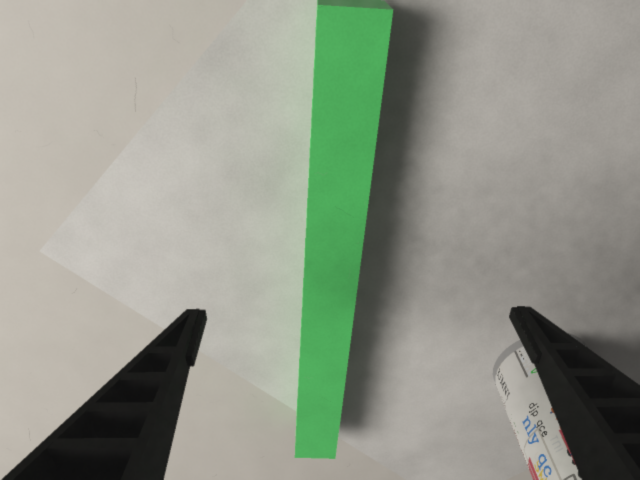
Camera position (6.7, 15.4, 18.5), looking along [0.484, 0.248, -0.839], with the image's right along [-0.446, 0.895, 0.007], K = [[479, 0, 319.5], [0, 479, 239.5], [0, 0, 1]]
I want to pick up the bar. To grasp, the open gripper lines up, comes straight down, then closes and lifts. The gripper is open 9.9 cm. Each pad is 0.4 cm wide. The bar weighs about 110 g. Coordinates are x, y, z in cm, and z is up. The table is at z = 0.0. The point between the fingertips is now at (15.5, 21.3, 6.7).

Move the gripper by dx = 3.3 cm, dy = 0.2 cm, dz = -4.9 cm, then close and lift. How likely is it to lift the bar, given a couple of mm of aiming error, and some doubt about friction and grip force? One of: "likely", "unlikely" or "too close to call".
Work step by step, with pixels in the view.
Open fingertips: (207, 292) and (429, 290)
Their height above the table: 1.8 cm
Way in: clear.
The fingers overlap it by 0.5 cm from their tips.
Width at the pads: 2.3 cm
Once gripped, the pads press on it head-on.
Weight: about 110 g
Center of mass: (328, 284), 0.1 cm horizontally from the middle of where it's gripped
The pads can hold that.
Answer: likely
